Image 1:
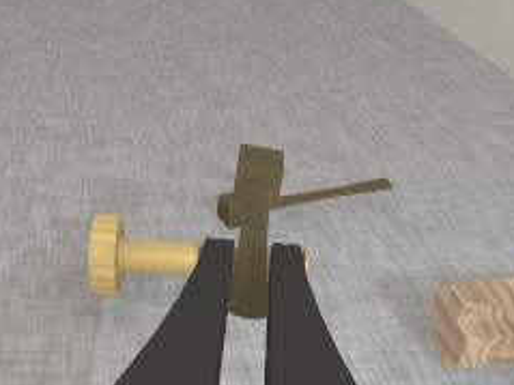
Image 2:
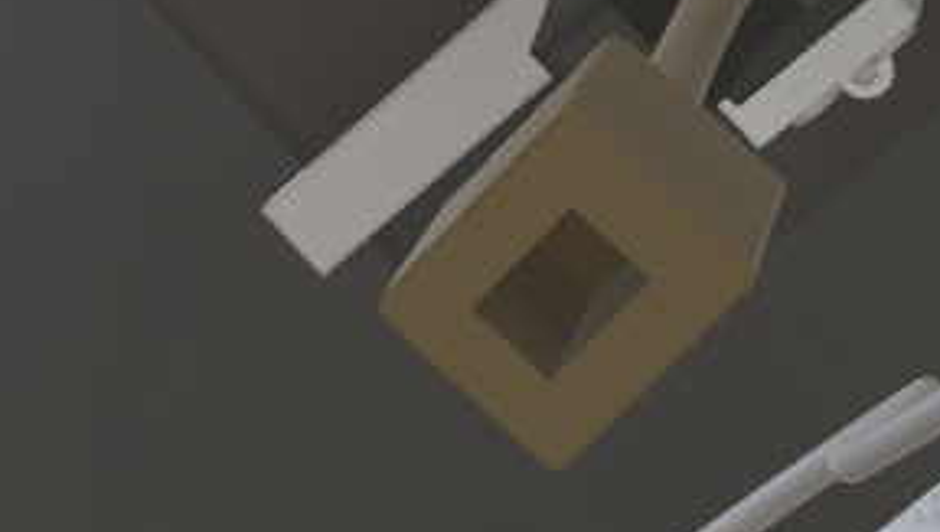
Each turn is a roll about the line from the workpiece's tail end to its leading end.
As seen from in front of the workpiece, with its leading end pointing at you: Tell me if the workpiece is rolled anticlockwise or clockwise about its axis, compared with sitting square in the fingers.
anticlockwise
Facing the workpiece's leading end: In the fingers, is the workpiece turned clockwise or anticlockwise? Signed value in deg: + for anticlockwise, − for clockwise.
5
